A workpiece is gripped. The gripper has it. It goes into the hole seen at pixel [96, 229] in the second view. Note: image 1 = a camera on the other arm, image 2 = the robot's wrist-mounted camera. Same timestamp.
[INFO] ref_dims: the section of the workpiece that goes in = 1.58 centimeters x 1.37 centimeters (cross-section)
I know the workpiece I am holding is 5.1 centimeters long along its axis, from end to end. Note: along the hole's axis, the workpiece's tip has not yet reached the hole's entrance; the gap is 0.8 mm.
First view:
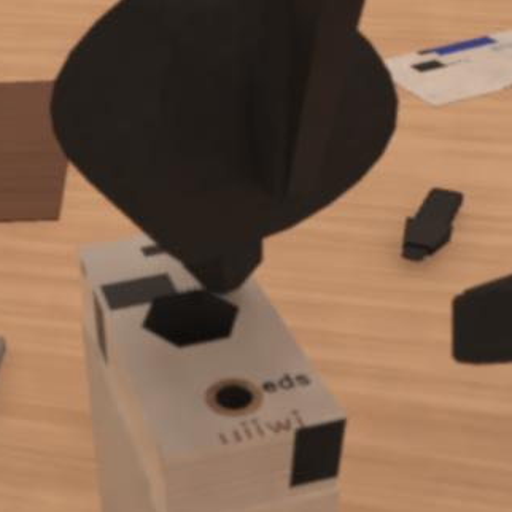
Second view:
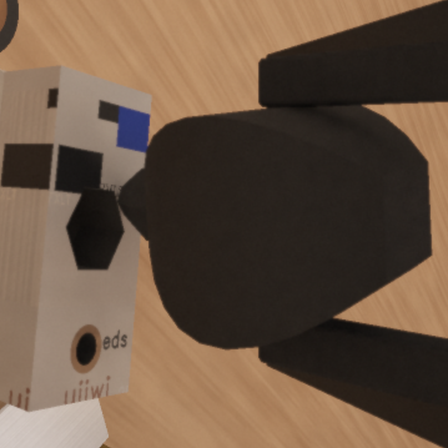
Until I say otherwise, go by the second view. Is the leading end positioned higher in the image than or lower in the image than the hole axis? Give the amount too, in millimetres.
6 mm higher
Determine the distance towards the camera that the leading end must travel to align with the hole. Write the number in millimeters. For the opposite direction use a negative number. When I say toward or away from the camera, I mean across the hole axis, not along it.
8
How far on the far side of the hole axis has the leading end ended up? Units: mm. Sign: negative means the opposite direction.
8
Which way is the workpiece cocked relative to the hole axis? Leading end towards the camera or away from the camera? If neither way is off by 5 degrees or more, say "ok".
ok
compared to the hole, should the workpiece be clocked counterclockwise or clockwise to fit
clockwise
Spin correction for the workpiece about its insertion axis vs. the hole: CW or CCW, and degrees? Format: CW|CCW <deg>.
CW 13
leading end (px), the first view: [222, 284]
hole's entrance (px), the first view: [190, 317]
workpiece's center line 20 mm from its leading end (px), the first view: [219, 183]
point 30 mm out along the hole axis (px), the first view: [189, 154]
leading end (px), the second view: [127, 199]
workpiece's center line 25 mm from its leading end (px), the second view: [242, 207]
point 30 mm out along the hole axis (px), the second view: [244, 246]
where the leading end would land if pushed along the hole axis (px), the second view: [124, 199]
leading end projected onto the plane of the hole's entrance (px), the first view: [222, 288]
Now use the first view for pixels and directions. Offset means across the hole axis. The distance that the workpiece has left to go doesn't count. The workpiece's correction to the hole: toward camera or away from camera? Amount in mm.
Toward camera, 9 mm.
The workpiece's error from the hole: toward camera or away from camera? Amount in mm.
Away from camera, 9 mm.
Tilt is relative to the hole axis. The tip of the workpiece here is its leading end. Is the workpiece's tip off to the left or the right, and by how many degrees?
The right, 3°
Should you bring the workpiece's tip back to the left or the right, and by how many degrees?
The left, 3°
